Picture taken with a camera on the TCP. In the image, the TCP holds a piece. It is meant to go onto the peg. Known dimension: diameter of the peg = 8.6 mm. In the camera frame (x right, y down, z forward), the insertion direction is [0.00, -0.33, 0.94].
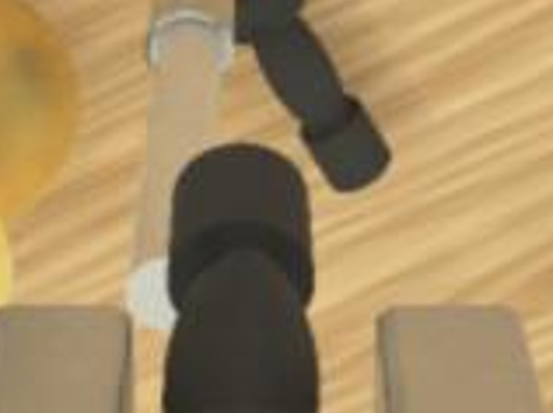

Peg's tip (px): [168, 294]
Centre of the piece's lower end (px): [240, 199]
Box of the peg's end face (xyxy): [125, 258, 211, 330]
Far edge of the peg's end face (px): [166, 330]
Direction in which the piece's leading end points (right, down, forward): [-0.01, -0.36, 0.93]
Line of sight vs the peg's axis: 37°
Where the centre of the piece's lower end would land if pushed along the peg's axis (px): [240, 197]
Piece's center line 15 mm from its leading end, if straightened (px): [239, 296]
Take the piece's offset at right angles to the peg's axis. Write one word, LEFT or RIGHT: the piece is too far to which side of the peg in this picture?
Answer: RIGHT
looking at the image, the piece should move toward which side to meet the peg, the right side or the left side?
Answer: the left side
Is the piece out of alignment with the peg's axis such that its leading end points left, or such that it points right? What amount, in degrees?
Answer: 1° left
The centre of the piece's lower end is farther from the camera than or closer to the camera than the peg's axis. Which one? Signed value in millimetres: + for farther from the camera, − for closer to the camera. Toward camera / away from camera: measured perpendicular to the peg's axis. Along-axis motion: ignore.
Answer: -11.6
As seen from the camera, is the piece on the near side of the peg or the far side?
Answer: near
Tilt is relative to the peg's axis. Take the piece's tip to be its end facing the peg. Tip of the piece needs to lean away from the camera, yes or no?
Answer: Yes
